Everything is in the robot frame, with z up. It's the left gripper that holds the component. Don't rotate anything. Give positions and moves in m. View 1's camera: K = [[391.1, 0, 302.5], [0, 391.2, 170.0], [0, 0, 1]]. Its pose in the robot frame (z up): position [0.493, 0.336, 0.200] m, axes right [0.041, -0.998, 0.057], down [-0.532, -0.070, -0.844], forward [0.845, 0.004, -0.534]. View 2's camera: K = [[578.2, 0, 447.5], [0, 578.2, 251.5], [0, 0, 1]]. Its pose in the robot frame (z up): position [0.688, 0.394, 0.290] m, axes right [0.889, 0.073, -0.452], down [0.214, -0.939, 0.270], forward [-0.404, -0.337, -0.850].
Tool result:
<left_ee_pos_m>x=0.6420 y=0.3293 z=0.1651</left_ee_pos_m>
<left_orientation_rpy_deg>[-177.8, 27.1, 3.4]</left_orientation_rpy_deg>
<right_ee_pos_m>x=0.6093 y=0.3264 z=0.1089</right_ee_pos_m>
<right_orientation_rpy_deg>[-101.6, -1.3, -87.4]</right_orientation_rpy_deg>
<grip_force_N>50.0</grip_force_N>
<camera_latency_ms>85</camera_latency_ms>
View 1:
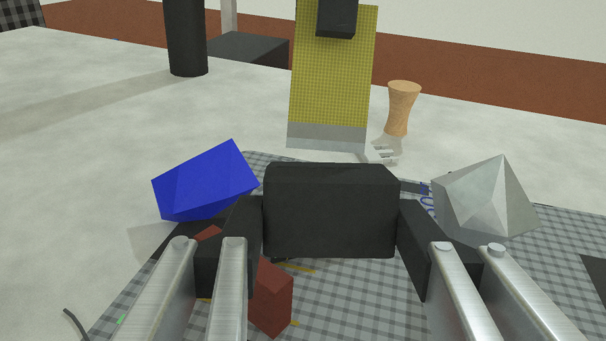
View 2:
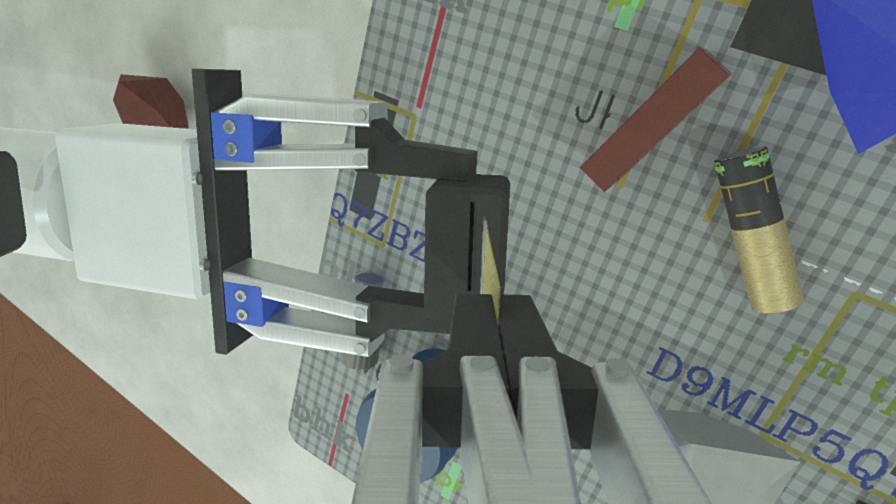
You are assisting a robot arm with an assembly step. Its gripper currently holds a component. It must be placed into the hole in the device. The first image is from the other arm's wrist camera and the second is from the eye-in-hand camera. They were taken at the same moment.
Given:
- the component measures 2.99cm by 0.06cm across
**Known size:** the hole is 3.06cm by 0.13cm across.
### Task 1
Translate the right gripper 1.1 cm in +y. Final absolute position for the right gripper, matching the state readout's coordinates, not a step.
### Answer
x=0.6093 y=0.3374 z=0.1089

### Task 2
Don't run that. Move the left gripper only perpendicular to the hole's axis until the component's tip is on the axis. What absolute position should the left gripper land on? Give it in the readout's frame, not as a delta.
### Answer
x=0.6376 y=0.3316 z=0.1665
